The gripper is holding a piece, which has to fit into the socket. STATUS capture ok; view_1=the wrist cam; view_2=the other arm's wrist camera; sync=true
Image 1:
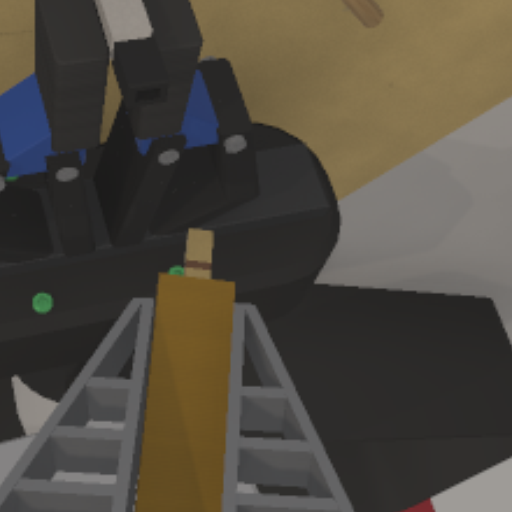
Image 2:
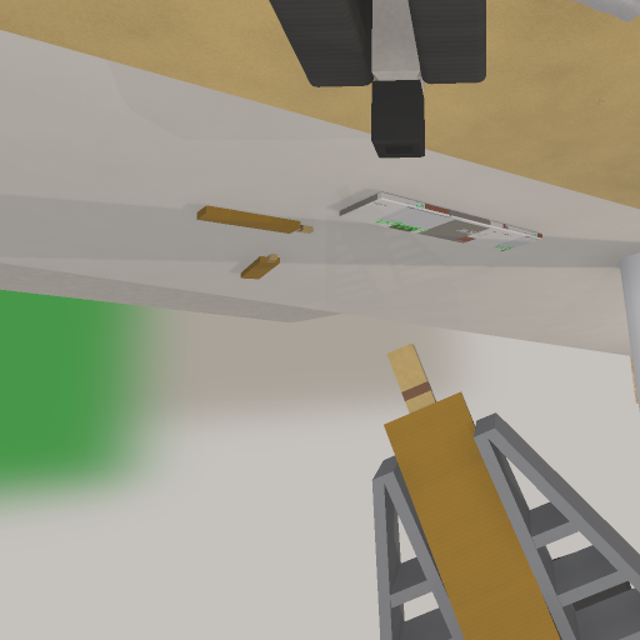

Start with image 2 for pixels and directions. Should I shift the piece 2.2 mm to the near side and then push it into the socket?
No. Swing the piece's rear end 21° left, pivoting on its tip. Then make that move, and guide it straight in.
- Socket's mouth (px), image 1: (148, 95)
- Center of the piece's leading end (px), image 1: (200, 234)
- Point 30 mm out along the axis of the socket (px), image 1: (197, 242)
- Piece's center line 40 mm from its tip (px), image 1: (180, 476)
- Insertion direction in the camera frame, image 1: [-0.28, -0.86, 0.43]
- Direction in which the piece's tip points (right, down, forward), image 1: [0.07, -0.85, 0.51]
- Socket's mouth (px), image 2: (399, 150)
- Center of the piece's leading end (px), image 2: (400, 348)
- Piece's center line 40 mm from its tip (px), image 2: (508, 625)
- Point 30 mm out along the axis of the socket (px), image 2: (399, 348)
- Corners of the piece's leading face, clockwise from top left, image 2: (386, 353), (411, 343), (414, 344), (389, 354)
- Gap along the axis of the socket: 29.8 mm
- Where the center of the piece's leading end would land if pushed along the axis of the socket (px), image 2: (399, 156)
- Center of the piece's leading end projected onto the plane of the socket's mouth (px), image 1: (150, 87)
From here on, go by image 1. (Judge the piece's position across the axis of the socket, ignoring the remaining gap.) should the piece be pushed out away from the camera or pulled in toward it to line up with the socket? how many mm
pushed out away from the camera, 2.1 mm
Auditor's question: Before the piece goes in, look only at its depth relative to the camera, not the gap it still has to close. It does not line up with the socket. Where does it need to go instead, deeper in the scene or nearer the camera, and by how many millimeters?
Deeper in the scene, 2.1 mm
